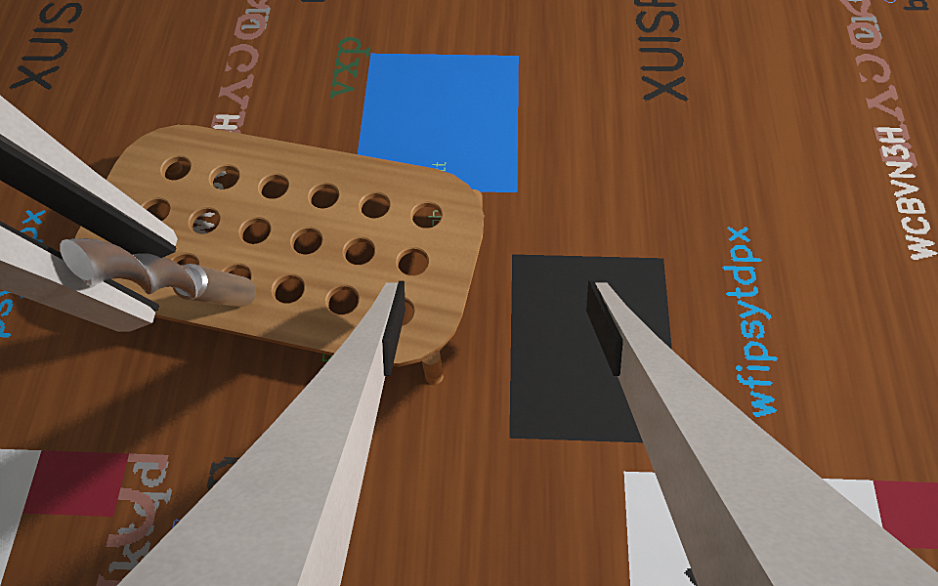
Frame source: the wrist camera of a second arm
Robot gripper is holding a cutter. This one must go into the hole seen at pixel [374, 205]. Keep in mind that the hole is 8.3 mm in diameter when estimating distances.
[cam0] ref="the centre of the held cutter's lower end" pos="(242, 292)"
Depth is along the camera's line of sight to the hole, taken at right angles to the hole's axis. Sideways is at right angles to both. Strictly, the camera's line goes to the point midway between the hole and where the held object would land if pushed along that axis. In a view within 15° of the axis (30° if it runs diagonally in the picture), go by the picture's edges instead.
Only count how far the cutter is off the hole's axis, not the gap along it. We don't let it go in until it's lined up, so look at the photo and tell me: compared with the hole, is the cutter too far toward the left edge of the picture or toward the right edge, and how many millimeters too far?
Toward the left edge, 42 mm
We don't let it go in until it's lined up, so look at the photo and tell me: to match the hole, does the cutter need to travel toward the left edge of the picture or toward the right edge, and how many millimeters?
Toward the right edge, 42 mm
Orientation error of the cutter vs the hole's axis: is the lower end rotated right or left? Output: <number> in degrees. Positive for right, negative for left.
10.0
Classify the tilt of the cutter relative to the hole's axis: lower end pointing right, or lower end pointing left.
Right
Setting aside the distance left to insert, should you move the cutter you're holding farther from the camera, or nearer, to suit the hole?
Farther
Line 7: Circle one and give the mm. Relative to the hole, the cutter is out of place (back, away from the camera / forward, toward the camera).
Forward, toward the camera, 11 mm
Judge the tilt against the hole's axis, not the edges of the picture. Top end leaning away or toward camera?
toward
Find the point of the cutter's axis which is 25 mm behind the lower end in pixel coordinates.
(203, 284)
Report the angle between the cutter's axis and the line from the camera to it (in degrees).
19.9
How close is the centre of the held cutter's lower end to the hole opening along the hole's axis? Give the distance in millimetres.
3 mm
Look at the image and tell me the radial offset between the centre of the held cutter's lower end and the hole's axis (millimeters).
43
